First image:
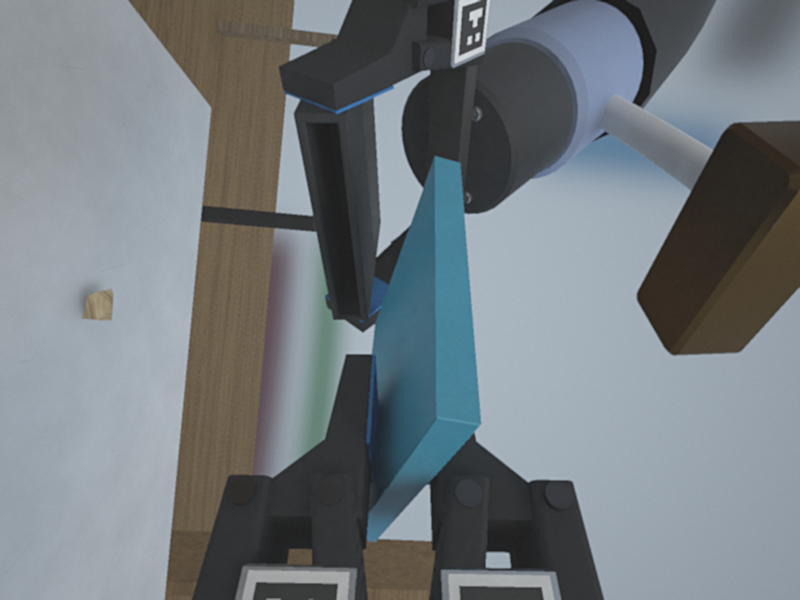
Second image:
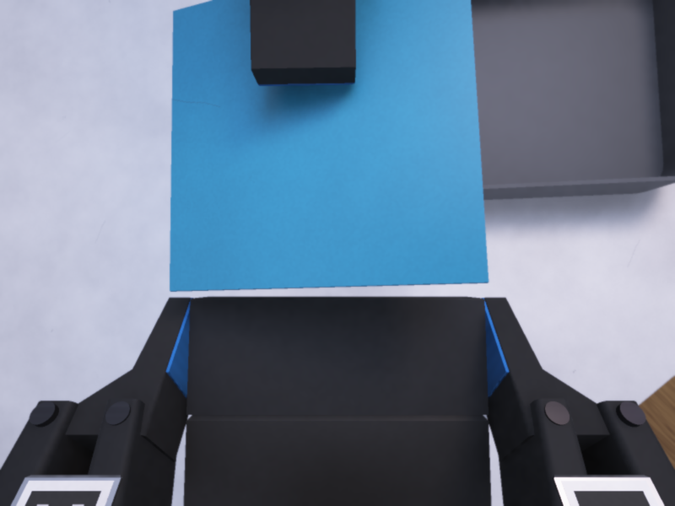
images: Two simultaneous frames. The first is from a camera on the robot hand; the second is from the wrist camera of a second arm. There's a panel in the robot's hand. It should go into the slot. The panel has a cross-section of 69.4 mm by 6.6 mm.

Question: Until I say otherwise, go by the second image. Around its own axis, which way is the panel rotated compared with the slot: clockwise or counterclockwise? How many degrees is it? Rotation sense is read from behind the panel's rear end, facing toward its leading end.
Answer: 16° clockwise
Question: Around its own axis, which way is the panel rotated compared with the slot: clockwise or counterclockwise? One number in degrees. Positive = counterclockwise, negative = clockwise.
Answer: -16
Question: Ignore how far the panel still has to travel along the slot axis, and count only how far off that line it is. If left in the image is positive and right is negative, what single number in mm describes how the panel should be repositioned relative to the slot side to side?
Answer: -5.5 mm
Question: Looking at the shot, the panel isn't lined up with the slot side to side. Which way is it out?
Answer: Left
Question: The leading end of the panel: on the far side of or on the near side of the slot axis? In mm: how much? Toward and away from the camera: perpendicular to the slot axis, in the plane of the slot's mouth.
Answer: 21.7 mm to the near side
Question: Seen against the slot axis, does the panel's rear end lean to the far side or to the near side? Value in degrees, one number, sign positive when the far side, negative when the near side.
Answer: 0
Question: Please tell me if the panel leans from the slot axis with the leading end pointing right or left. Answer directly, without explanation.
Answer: right
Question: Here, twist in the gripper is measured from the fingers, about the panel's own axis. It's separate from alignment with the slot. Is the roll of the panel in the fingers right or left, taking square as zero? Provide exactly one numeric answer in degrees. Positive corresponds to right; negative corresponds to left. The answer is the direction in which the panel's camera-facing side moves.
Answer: -14
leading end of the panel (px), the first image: (409, 258)
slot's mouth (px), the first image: (338, 238)
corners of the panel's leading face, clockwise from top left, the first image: (434, 155), (460, 162), (392, 328), (374, 324)
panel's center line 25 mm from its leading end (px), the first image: (406, 321)
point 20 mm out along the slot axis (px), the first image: (327, 284)
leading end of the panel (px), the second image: (314, 287)
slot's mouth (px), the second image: (337, 297)
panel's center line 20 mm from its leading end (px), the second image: (312, 197)
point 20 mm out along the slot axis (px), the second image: (337, 225)
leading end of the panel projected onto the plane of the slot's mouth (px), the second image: (314, 301)
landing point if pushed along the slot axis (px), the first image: (409, 252)
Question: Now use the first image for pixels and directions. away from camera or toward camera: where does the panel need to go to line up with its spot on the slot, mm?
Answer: toward camera, 1.2 mm
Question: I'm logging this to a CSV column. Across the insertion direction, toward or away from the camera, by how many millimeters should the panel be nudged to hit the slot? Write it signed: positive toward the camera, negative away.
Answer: 1.2
